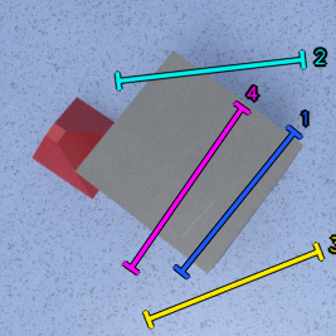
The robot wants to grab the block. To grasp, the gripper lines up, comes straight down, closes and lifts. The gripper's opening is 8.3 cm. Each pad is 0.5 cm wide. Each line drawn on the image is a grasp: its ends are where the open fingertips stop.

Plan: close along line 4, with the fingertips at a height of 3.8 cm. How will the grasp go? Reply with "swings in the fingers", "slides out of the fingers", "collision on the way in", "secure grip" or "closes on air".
secure grip
